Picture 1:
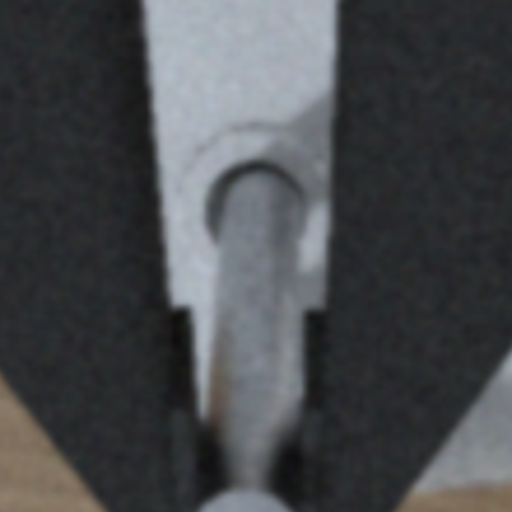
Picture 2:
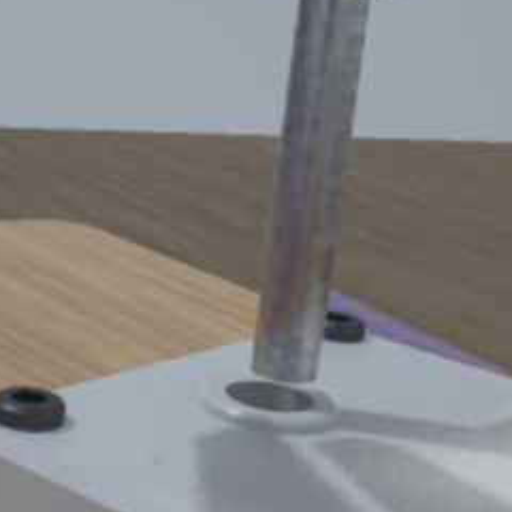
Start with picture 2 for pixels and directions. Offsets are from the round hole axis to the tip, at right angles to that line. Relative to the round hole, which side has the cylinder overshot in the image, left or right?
Right
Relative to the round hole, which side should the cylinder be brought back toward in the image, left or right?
Left
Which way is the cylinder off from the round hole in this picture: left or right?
right
